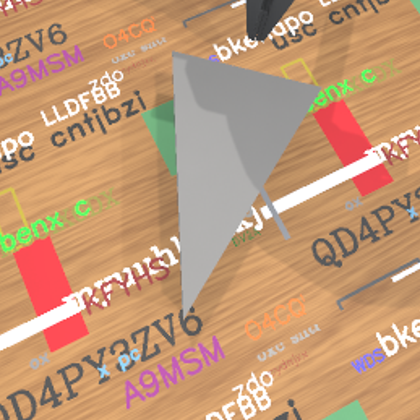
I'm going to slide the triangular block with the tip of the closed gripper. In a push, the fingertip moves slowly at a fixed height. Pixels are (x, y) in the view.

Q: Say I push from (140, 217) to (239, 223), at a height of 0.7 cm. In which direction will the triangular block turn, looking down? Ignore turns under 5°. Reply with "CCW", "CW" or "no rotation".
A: CCW
